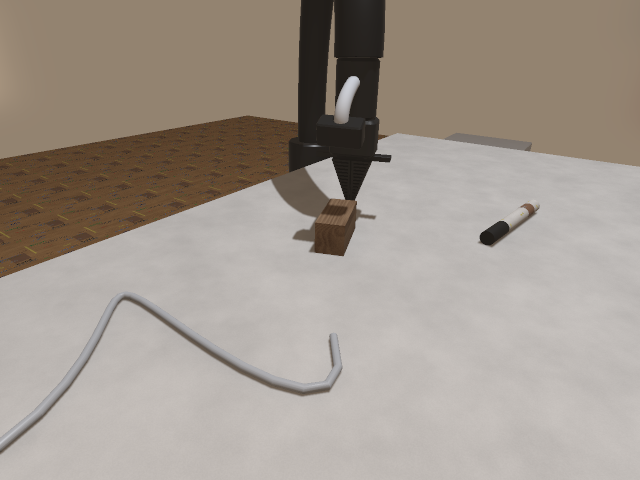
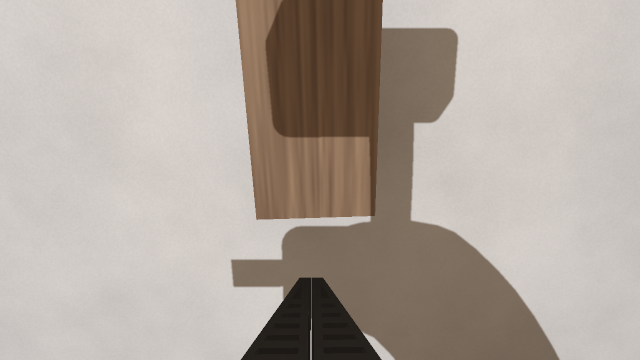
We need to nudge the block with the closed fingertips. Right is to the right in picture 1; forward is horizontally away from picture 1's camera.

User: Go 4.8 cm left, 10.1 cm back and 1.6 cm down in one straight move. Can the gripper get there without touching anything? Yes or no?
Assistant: No
